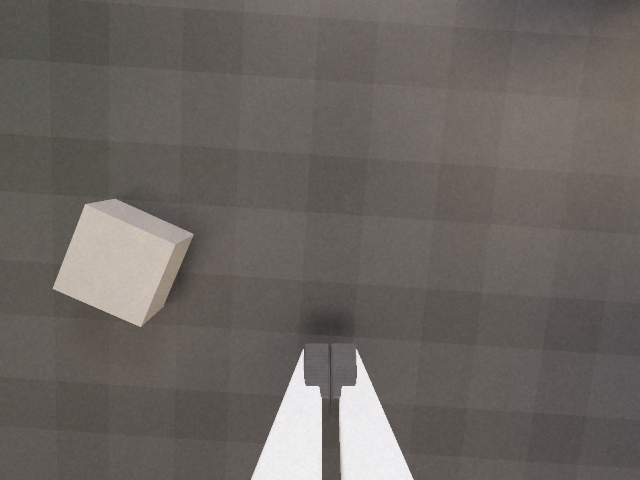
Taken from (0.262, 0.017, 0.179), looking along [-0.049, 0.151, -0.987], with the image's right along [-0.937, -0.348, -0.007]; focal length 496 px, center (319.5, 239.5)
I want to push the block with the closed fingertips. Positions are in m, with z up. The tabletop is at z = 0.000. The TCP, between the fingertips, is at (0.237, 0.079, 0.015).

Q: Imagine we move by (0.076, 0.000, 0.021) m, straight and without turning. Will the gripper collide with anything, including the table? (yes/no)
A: no

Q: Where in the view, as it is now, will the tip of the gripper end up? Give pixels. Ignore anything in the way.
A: (93, 295)
